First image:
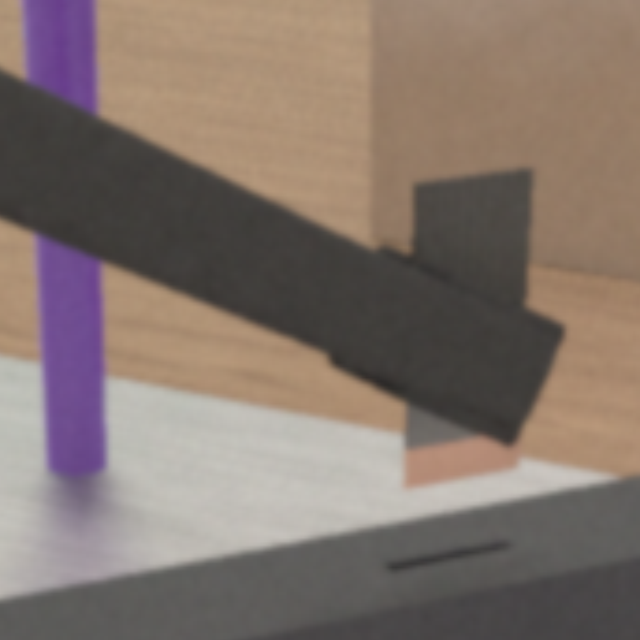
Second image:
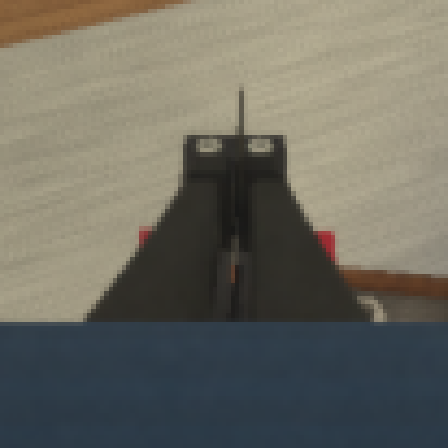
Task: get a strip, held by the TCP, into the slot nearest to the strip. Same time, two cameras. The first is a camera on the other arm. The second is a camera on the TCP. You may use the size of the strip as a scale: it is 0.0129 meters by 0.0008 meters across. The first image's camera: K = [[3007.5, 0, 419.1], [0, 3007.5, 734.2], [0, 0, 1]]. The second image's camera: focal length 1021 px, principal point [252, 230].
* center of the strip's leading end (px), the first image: [461, 477]
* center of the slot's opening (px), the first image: [449, 555]
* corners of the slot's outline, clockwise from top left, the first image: [385, 564], [503, 540], [512, 545], [393, 569]
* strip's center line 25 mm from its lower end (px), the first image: [472, 227]
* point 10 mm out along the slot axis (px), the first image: [450, 457]
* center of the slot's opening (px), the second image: [236, 294]
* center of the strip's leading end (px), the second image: [232, 255]
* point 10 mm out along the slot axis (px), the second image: [235, 251]
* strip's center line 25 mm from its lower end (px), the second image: [240, 136]
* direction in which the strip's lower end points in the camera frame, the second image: [-0.06, 0.74, 0.67]
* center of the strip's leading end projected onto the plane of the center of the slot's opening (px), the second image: [233, 287]
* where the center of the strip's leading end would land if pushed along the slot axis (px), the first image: [460, 550]
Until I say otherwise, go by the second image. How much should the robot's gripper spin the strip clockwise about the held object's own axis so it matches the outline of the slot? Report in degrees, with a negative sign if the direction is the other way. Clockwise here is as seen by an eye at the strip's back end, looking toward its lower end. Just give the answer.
0
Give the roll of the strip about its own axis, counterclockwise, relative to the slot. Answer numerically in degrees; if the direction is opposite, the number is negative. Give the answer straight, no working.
0
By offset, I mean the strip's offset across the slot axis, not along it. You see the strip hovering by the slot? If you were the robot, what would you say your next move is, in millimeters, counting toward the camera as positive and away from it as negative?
+2 mm
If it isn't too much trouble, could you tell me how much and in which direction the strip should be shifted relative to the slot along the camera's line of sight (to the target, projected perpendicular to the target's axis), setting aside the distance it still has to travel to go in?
2 mm toward the camera
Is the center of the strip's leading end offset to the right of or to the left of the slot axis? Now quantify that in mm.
left, 1 mm
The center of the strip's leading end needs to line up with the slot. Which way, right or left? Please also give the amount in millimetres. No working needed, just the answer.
right, 1 mm
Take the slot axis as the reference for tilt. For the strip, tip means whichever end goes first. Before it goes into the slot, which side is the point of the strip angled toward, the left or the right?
It's angled toward the left.
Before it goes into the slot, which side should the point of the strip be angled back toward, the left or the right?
It should be angled back toward the right.
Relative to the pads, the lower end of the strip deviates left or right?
left
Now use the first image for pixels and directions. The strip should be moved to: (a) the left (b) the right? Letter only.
a
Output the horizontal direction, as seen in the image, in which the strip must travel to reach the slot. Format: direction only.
left
